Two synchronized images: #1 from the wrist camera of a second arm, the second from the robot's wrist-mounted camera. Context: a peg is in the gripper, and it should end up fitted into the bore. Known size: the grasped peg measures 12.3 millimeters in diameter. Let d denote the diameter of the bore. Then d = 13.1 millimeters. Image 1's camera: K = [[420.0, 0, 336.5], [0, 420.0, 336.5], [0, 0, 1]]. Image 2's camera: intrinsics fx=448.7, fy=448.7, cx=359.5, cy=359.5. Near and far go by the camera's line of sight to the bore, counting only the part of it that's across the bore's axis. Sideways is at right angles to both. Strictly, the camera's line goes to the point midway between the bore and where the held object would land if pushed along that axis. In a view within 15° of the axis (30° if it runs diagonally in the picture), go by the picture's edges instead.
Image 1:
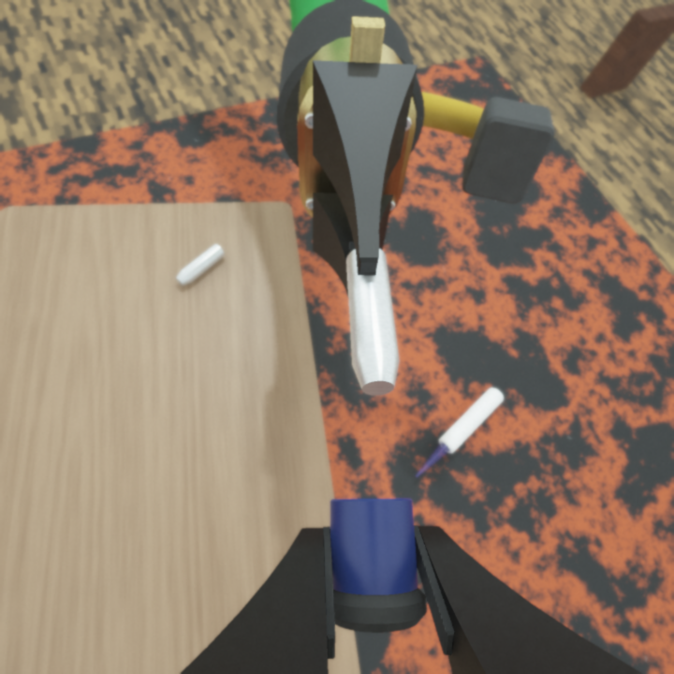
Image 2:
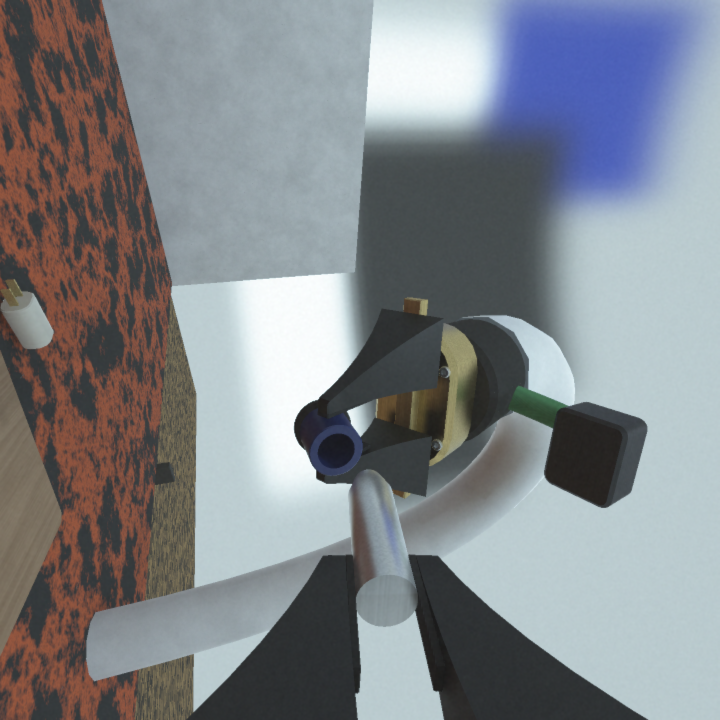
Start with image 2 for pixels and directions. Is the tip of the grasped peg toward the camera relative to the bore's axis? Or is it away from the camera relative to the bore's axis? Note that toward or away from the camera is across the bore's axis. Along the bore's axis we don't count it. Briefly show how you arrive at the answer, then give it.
Image 2: tip at (368, 482), bore at (336, 451)
Image 1: tip at (378, 388), bore at (370, 498)
Let g be the gap along the axis, d the offset away from image 2's camera, and s the offset to the right in image 2
s ≈ 3.6 mm
In image 2 it looks 12.2 mm out along the axis: 0.51 g + 0.86 d - 0.02 s = 12.2
In image 1 it looks 25.6 mm out along the axis: 1.0 g - 0.01 s = 25.6
Solving: g = 25.6 mm, d = -0.9 mm
=> toward
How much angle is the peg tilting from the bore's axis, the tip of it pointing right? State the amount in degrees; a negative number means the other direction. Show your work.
Tip at (368, 482)
30 mm back along its center line: (379, 552)
If it were straight, that would be at (409, 549)
The difference has a component of 28.0 px left
At about 4.49 px/mm, that's 28.0 / 4.49 = 6.2 mm
Its back end leans asin(6.2 / 30) = 12° that way, so its tip points right
=> 12
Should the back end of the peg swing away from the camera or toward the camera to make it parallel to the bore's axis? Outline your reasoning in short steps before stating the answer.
Tip at (368, 482)
30 mm back along its center line: (379, 552)
If it were straight, that would be at (409, 549)
The difference has a component of 11.8 px toward the camera
At about 3.43 px/mm, that's 11.8 / 3.43 = 3.4 mm
Its back end leans asin(3.4 / 30) = 7° that way, so its tip points away from the camera
=> away
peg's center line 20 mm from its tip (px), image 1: (372, 323)
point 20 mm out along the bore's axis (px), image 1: (367, 412)
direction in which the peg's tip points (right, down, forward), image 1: [0.03, 0.82, -0.56]
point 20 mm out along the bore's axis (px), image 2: (353, 480)
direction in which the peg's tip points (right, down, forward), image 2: [-0.07, -0.26, 0.96]
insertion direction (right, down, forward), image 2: [-0.30, -0.26, 0.92]
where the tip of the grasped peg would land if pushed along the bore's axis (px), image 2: (344, 443)
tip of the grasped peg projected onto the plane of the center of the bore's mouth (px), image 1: (383, 498)
